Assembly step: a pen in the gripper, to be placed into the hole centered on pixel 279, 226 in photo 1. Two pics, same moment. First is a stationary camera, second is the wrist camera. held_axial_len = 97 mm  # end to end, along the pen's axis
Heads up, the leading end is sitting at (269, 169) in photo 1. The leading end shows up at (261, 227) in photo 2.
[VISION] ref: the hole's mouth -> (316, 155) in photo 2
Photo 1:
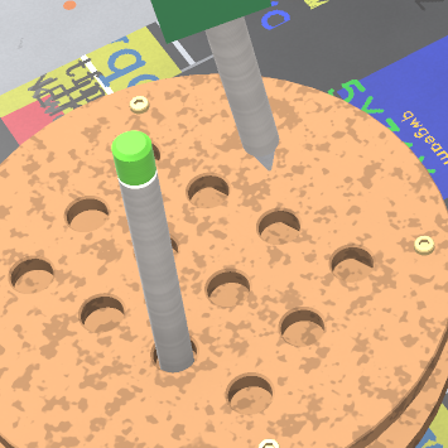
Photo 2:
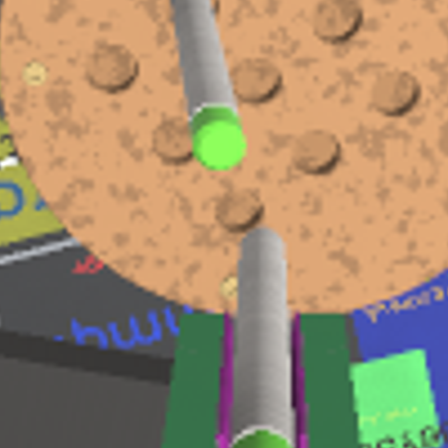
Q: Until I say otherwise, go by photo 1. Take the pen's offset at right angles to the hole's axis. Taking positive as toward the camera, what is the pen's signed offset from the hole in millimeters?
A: +16.4 mm

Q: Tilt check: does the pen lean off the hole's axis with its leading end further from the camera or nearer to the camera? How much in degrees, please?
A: 7° further

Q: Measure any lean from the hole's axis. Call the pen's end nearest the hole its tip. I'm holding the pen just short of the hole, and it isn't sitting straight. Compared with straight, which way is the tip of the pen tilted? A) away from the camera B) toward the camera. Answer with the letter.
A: A
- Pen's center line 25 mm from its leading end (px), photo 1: (250, 108)
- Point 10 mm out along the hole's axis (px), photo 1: (276, 200)
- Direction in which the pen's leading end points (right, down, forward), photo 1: [0.09, 0.53, 0.84]
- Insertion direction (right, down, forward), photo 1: [0.02, 0.64, 0.76]
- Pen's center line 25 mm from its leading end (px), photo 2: (262, 275)
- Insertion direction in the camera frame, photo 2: [-0.05, -0.45, 0.89]
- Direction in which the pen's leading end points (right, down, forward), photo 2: [0.06, -0.35, 0.93]
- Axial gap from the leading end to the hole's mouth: 42.6 mm
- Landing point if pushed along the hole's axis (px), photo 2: (241, 140)
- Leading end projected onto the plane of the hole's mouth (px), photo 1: (283, 281)

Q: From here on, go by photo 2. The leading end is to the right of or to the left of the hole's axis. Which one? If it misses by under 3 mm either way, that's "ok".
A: Left

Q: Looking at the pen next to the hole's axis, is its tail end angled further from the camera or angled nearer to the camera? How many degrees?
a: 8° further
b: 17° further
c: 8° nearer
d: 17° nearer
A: c
